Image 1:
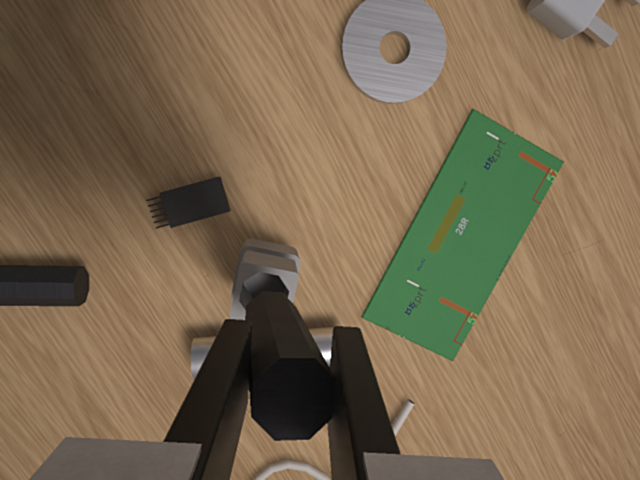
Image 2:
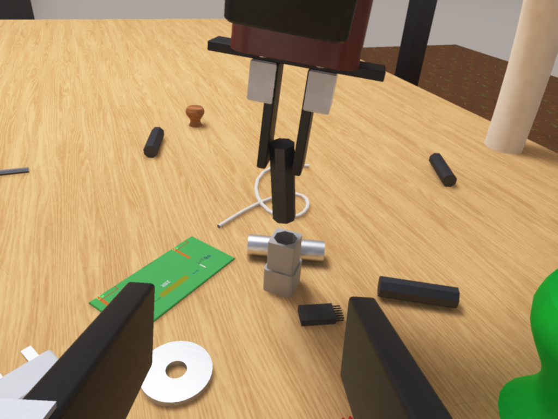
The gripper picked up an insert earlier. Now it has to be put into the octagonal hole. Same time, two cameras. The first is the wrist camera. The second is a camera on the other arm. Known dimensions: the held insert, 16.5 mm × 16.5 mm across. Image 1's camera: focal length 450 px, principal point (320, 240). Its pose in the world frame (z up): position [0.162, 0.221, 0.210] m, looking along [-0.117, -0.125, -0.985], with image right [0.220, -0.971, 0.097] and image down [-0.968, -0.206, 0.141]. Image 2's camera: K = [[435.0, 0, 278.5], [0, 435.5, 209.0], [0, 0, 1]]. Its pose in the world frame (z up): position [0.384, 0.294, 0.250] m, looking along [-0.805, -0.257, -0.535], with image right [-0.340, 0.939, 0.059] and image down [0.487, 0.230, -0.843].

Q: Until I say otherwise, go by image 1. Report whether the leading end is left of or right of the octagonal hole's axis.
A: right
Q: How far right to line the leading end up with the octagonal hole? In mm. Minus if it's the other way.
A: -2.6
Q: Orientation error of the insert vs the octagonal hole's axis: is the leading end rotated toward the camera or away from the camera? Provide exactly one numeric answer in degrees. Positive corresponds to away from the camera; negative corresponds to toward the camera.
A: 3
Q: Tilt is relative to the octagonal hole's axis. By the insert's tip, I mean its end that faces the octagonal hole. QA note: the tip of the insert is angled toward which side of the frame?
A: Left
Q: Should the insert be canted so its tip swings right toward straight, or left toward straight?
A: Right
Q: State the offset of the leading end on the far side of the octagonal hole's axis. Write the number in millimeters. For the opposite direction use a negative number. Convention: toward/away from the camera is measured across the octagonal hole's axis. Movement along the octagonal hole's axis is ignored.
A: 1.9
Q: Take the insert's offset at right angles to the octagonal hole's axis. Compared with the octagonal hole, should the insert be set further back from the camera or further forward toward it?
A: Further forward
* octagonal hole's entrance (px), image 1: (264, 296)
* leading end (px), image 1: (270, 316)
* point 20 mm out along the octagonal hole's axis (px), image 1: (262, 312)
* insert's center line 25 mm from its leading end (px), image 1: (277, 340)
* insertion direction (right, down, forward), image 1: [-0.10, -0.14, 0.99]
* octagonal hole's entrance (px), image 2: (285, 237)
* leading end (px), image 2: (284, 217)
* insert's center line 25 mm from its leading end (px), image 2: (283, 189)
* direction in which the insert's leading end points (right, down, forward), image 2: [0.03, 0.82, 0.57]
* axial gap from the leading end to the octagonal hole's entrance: 17.7 mm
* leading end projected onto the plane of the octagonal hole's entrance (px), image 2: (282, 236)
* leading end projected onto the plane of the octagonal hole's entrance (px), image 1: (271, 301)
